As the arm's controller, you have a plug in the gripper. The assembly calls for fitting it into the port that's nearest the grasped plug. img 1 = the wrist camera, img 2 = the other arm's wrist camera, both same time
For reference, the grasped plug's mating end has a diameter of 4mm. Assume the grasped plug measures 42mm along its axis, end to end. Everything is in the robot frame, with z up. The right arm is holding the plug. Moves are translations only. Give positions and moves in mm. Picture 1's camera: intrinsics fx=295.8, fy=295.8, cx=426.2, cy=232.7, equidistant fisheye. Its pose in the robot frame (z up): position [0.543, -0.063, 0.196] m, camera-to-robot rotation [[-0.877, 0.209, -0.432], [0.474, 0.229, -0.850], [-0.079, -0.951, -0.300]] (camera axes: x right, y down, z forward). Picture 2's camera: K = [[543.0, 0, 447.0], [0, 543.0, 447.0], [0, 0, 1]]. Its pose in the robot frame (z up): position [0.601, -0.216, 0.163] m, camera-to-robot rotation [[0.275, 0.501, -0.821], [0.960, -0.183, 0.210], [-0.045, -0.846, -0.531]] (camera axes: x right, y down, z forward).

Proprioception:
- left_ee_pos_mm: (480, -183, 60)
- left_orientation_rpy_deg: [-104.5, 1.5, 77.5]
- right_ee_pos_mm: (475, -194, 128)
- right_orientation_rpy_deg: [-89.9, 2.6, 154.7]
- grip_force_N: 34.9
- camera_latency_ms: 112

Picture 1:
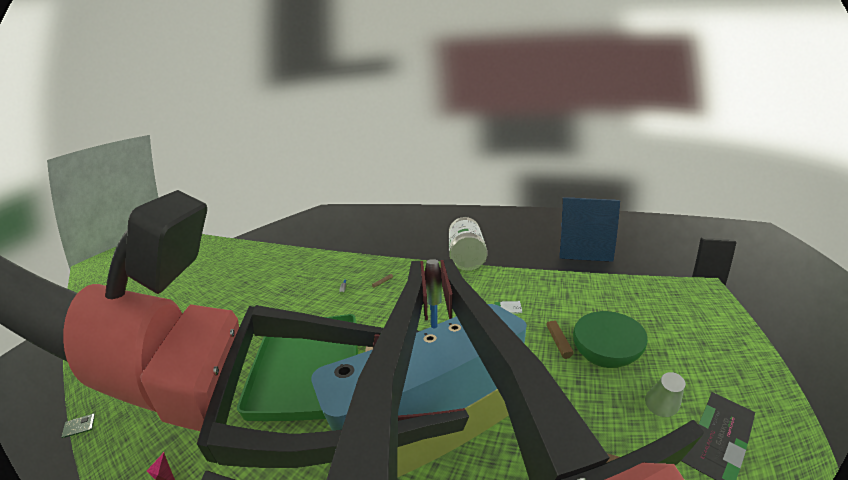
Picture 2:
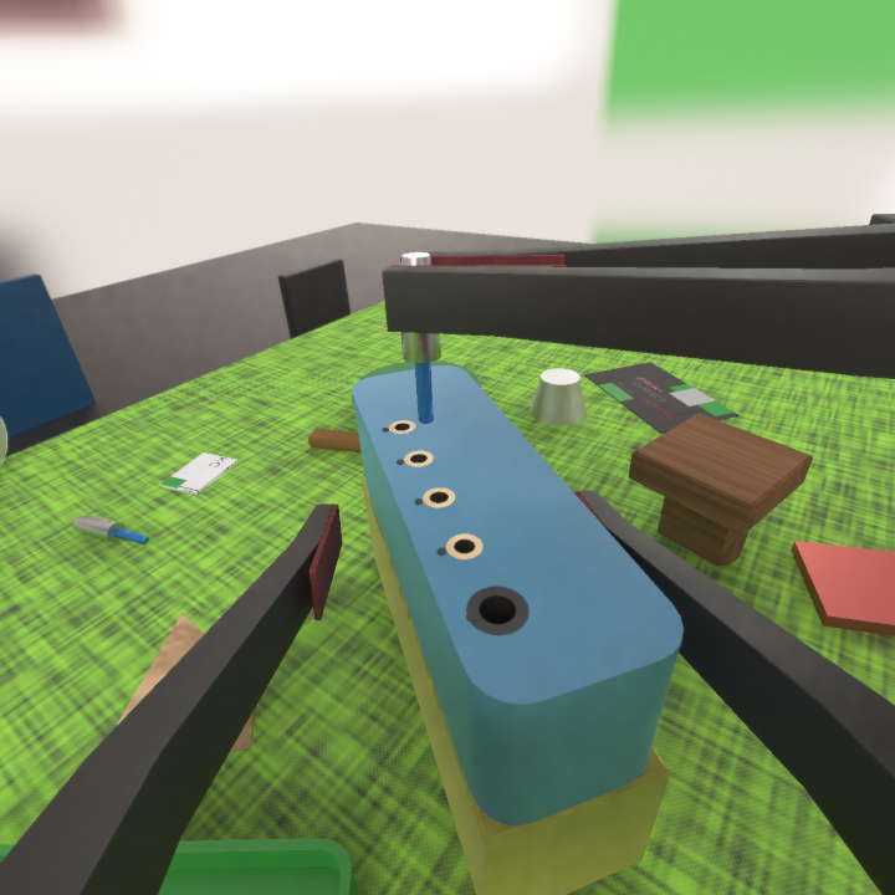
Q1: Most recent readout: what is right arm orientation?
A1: [-89.9, 2.6, 154.7]

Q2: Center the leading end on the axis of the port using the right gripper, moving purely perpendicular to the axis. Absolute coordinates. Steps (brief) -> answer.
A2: Now at (475, -194, 128)
Move by (2, -3, 0)
x: 475 + 2 = 477
y: -194 - 3 = -197
z: 128 + 0 = 128
Final answer: (477, -197, 128)
